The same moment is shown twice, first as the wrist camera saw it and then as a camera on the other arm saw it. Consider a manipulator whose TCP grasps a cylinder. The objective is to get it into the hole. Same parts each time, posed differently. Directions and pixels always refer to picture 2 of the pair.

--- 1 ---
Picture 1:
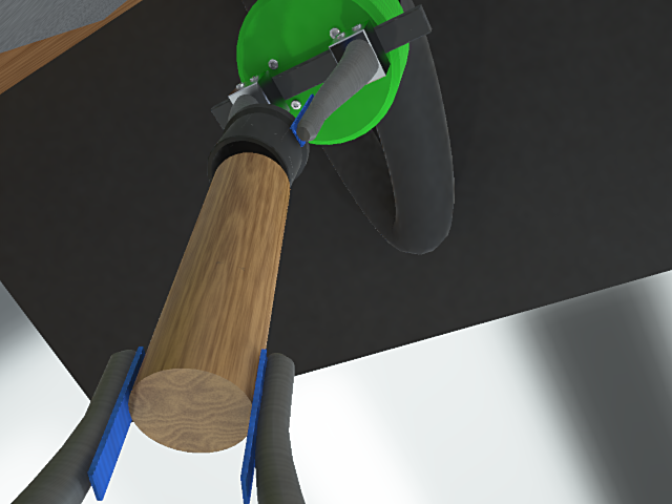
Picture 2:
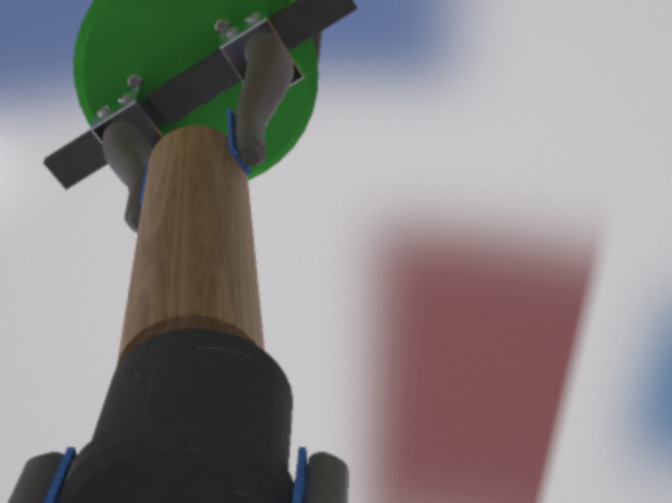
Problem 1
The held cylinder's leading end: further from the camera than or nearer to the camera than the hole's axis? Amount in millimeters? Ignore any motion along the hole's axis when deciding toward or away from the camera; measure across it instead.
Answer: further, 2.5 mm
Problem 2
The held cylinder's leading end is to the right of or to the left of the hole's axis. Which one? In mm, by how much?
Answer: left, 2.3 mm
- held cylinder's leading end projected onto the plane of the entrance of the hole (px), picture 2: [185, 408]

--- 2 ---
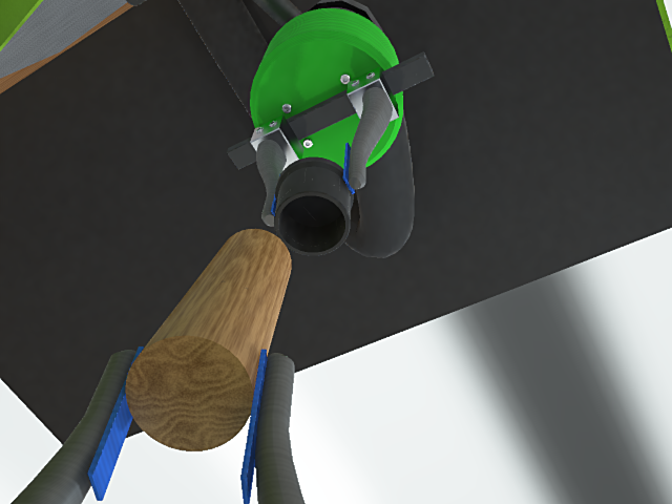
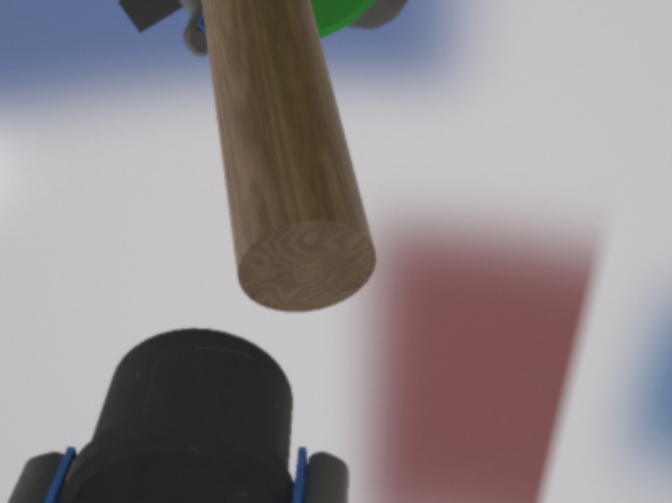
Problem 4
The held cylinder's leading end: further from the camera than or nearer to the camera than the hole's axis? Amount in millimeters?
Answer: nearer, 11.1 mm
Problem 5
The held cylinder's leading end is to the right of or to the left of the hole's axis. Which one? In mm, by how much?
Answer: right, 14.6 mm
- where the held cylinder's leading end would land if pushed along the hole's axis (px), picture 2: [302, 355]

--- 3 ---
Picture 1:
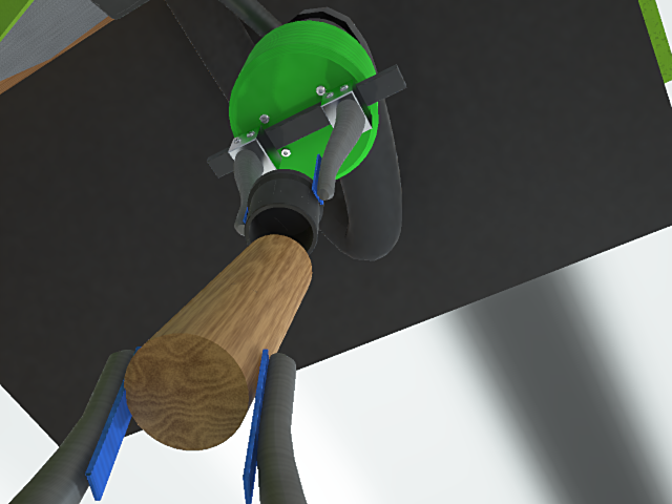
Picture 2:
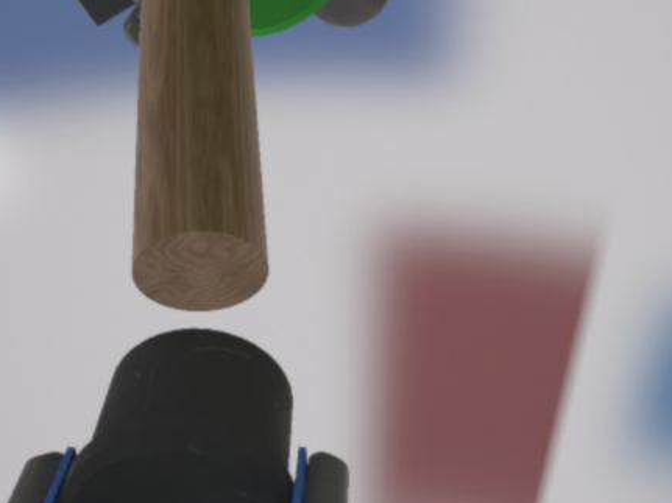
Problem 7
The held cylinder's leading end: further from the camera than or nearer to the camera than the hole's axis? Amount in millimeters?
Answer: nearer, 3.1 mm
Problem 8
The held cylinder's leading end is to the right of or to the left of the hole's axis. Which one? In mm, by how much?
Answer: left, 4.7 mm
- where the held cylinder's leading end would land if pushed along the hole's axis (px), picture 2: [176, 379]
